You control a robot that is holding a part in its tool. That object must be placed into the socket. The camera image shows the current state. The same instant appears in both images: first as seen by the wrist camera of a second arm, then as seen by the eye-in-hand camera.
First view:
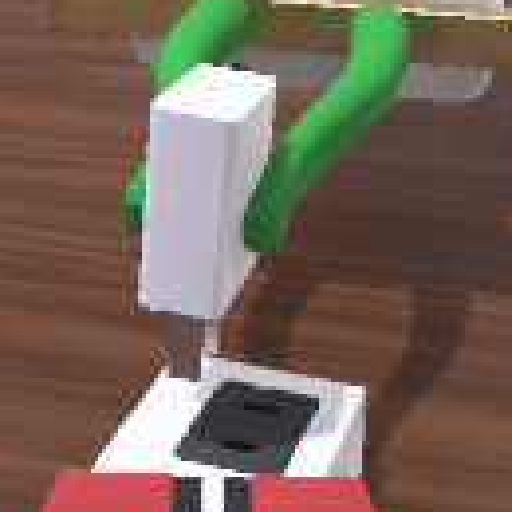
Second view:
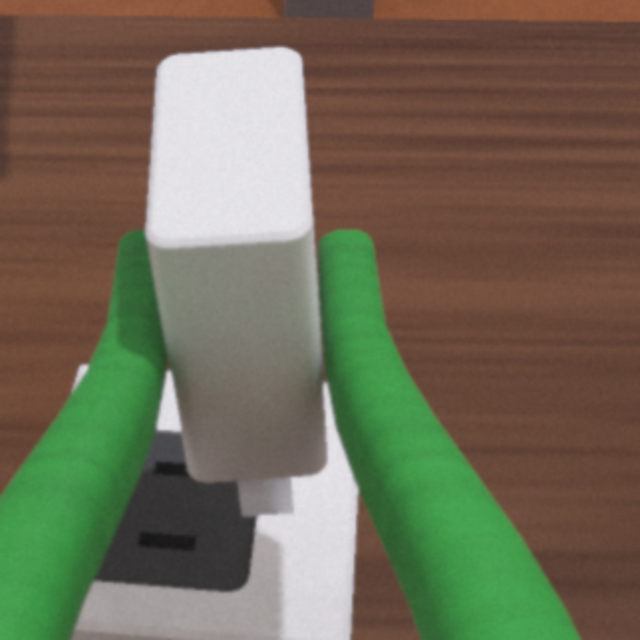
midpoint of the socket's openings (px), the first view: (249, 426)
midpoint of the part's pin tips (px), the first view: (192, 364)
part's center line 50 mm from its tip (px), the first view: (215, 112)
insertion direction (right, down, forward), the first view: [-0.01, 0.83, 0.56]
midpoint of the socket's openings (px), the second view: (174, 504)
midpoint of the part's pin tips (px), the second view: (267, 469)
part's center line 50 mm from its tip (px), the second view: (231, 166)
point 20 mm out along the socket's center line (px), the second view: (170, 389)
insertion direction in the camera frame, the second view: [0.00, 0.84, 0.54]
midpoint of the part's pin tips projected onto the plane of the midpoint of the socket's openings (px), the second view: (266, 526)
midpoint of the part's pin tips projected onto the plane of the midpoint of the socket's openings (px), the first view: (194, 407)

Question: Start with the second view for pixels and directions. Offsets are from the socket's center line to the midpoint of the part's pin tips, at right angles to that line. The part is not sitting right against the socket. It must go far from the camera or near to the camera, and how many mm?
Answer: Far from the camera, by 4.0 mm.

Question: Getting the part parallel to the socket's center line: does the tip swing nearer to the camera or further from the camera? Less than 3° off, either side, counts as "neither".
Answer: nearer

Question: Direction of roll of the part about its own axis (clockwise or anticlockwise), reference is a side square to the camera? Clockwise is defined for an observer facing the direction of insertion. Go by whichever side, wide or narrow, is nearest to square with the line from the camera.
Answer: clockwise

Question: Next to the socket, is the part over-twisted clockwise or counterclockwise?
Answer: counterclockwise

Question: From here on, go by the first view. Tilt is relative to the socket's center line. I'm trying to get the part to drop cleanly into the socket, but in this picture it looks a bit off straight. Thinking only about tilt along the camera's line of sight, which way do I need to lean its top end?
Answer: Toward the camera

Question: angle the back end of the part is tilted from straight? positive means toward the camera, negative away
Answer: -6°
